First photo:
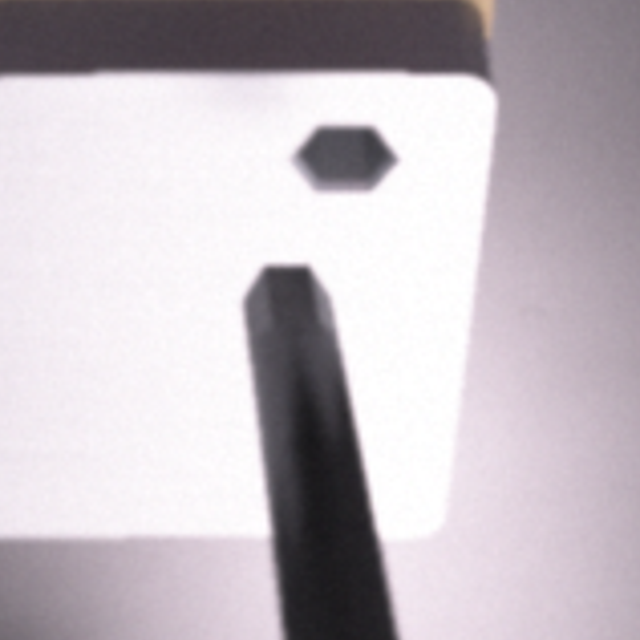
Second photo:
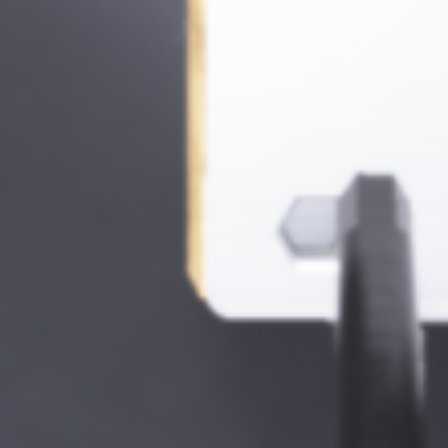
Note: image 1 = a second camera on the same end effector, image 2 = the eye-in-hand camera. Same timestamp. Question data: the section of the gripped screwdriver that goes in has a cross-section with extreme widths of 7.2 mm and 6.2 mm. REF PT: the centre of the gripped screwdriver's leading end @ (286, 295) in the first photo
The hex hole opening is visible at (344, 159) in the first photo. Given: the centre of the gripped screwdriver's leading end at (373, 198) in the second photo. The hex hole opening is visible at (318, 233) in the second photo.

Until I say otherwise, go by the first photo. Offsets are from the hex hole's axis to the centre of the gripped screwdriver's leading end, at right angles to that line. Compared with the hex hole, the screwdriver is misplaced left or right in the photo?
Left
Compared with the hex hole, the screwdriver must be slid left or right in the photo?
Right
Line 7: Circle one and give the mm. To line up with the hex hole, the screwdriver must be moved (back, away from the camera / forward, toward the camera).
Forward, toward the camera, 5.5 mm
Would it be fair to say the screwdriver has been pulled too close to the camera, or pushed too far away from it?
pushed
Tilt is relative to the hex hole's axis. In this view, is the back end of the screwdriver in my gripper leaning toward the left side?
No
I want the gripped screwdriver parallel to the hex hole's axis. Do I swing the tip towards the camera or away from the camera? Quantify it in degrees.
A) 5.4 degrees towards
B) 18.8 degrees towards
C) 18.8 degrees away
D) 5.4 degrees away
B
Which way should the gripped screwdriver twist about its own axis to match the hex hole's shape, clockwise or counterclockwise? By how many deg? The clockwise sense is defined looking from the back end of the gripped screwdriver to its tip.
0.0 degrees
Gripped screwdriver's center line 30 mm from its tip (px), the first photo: (321, 517)
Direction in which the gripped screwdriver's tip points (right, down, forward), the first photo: [-0.06, -0.67, 0.74]
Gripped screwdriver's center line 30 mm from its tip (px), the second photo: (379, 387)
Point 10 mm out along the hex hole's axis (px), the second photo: (324, 256)
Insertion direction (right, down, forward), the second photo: [0.00, -0.41, 0.91]
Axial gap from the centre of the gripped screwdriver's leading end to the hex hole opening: 9.5 mm
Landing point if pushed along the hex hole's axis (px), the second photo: (364, 179)
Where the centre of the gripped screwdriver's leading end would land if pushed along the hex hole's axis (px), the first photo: (284, 208)
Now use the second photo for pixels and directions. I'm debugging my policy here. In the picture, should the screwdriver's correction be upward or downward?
Downward
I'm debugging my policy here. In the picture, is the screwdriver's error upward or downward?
Upward
